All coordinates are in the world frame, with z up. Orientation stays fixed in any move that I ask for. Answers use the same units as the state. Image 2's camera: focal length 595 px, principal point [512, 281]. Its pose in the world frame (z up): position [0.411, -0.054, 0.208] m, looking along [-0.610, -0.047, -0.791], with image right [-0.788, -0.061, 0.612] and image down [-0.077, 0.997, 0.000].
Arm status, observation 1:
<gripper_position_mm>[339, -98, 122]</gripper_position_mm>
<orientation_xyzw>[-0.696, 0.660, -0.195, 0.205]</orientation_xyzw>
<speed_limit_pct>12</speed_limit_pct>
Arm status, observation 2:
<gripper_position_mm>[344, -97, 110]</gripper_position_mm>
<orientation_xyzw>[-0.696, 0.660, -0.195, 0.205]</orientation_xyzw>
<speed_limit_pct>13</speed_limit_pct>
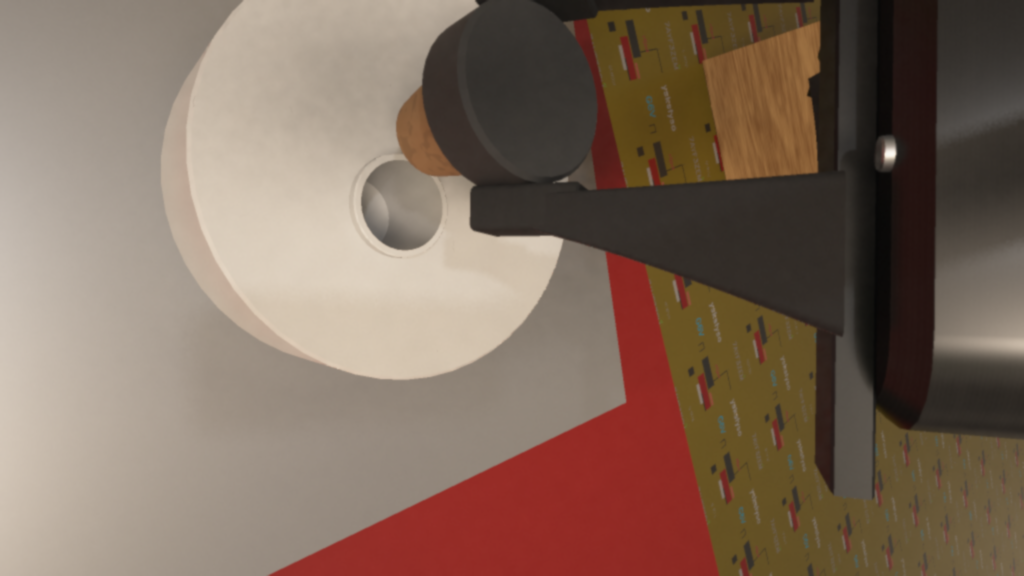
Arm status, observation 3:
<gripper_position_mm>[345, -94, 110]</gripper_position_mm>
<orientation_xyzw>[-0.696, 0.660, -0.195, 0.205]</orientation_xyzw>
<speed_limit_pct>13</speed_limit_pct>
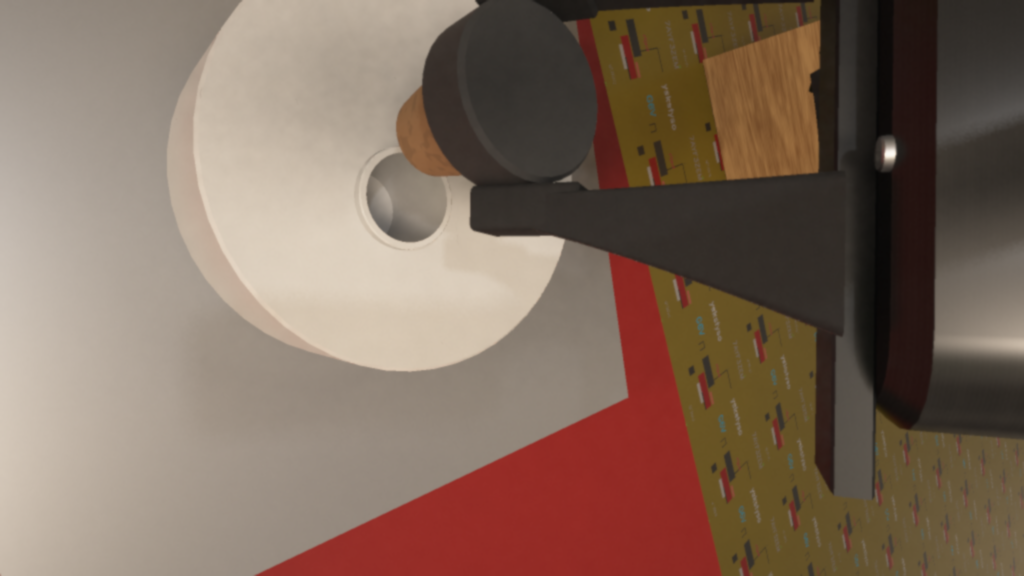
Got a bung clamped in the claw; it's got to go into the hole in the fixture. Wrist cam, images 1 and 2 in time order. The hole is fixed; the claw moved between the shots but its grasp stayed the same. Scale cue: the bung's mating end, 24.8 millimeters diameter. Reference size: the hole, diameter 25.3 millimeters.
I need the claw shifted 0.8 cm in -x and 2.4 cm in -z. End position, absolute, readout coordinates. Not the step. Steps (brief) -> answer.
Now at [345, -94, 110]
Move by [-8, 0, -24]
x: 345 - 8 = 337
y: -94 + 0 = -94
z: 110 - 24 = 86
Final answer: [337, -94, 86]
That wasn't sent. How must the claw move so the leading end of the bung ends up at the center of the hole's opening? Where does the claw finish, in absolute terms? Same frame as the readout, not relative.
[335, -84, 80]
